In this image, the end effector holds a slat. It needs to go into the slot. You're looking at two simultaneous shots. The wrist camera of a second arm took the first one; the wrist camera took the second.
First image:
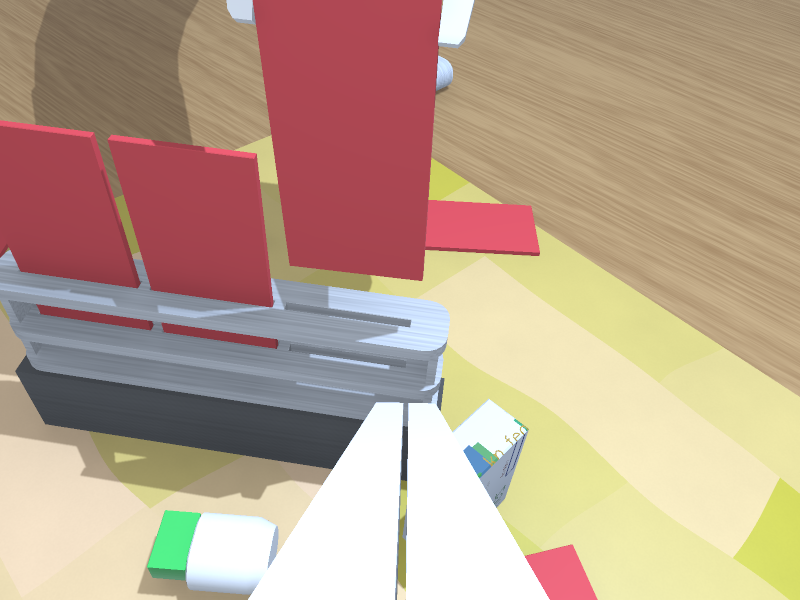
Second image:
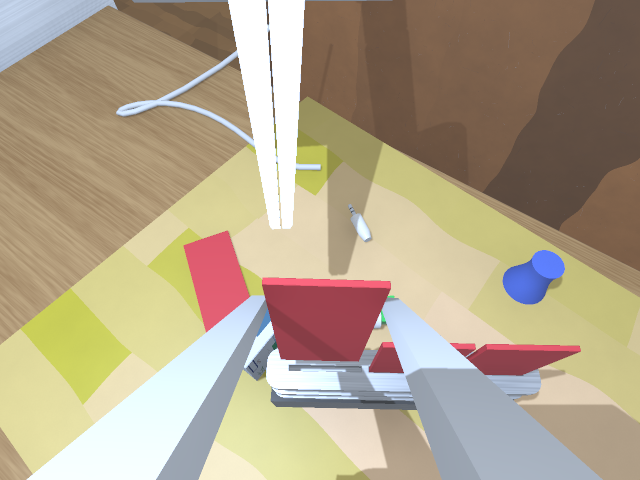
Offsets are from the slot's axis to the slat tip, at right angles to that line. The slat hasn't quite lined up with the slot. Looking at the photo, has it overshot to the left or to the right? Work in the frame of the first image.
It has overshot to the right.
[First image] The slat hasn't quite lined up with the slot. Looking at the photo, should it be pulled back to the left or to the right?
It should be pulled back to the left.
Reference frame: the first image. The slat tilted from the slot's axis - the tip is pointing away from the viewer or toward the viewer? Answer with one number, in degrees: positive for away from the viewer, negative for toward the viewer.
1.7
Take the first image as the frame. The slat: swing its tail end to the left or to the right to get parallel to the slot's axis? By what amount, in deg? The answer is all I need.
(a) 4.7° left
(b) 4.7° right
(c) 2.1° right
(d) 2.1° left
c
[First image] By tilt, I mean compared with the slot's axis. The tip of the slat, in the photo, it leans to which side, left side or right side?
right
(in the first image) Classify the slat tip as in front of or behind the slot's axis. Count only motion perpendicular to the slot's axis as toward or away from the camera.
in front
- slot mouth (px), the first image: [347, 314]
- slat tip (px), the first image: [356, 270]
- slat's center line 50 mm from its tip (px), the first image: [350, 124]
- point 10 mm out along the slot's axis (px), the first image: [347, 292]
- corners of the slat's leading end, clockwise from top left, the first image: [291, 260], [423, 275], [422, 281], [289, 266]
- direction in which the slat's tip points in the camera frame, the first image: [-0.02, 0.67, 0.74]
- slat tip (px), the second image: [319, 358]
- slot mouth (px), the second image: [325, 368]
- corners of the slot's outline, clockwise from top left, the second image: [289, 364], [361, 366], [361, 372], [288, 370]
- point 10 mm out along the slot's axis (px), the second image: [325, 364]
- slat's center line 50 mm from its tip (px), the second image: [322, 327]
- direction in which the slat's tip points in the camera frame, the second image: [-0.02, 0.51, 0.86]
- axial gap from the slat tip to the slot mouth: 21 mm
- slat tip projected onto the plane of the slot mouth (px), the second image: [320, 366]
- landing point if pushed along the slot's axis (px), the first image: [355, 318]
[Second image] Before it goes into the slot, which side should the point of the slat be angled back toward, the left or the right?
It should be angled back toward the right.
